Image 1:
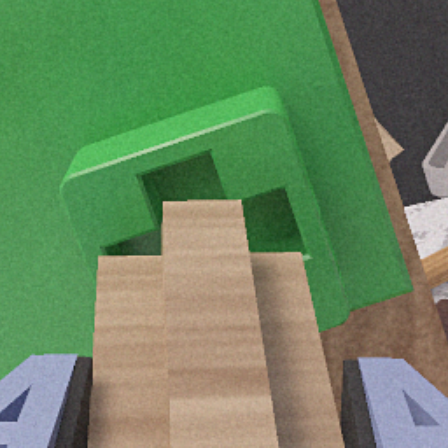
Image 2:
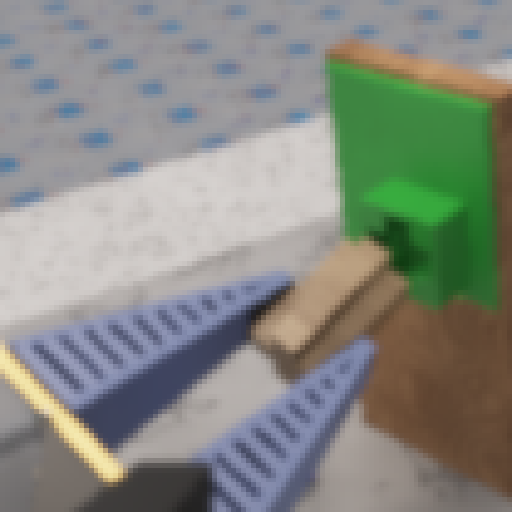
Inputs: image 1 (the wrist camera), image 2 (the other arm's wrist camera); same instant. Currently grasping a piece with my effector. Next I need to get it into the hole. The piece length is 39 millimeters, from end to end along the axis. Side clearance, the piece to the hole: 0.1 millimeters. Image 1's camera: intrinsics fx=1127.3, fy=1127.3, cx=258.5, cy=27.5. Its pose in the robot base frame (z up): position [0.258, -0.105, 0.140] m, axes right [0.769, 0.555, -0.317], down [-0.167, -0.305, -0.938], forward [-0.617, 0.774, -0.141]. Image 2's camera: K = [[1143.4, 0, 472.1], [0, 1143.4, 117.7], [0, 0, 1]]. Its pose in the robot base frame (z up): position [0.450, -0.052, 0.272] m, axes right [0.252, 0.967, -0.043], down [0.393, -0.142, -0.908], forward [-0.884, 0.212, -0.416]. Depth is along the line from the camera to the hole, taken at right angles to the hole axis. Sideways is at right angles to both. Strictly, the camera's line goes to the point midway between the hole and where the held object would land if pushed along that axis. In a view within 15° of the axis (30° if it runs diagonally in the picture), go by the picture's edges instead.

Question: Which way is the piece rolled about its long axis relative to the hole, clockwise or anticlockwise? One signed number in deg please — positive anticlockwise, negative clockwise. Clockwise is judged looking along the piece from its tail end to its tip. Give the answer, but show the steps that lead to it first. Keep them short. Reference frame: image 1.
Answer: Across its tip, its midline runs from (98, 288) to (298, 283)
Matched to the hole, that would run from (105, 316) to (294, 255)
So it's rolled about 20° clockwise
Final answer: -20
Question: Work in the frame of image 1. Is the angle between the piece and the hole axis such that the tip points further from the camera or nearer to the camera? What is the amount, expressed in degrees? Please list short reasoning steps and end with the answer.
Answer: If it were straight, the piece would be seen about 21° from end-on
It's seen about 37° from end-on
Its tail end leans 37 - 21 = 16° further from the camera, so its tip points nearer to the camera
Final answer: 16° nearer
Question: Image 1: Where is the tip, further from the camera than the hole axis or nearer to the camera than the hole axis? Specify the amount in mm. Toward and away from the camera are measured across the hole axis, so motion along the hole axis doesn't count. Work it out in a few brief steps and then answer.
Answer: Image 1: tip at (199, 286), hole at (206, 252)
Image 2: tip at (376, 268), hole at (398, 254)
Let g be the gap along the axis, d the offset away from image 1's camera, and s the offset to the right in image 1
s ≈ -0.5 mm
In image 1 it looks 4.0 mm out along the axis: 0.33 g + 0.94 d + 0.01 s = 4.0
In image 2 it looks 7.6 mm out along the axis: 0.79 g + 0.55 d - 0.28 s = 7.6
Solving: g = 8.6 mm, d = 1.3 mm
Final answer: 1.3 mm further
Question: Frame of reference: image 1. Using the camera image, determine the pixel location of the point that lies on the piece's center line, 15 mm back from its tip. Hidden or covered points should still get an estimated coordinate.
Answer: (206, 371)
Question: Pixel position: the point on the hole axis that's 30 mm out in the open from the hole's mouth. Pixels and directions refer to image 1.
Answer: (200, 353)
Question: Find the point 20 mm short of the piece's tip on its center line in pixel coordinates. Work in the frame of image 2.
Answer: (331, 315)
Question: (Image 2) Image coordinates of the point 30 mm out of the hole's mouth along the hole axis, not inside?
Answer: (327, 301)
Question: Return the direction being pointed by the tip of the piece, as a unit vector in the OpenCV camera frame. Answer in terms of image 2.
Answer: [0.59, -0.59, 0.55]
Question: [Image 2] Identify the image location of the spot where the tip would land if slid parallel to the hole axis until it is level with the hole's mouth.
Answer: (396, 255)
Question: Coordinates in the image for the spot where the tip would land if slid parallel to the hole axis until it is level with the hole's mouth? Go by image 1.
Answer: (201, 260)
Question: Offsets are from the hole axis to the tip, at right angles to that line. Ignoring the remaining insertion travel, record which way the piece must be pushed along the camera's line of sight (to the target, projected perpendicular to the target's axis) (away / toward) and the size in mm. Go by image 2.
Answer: Toward, 1.3 mm
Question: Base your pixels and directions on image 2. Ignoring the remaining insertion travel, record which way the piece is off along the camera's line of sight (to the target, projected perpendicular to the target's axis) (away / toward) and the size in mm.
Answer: Away, 1.3 mm
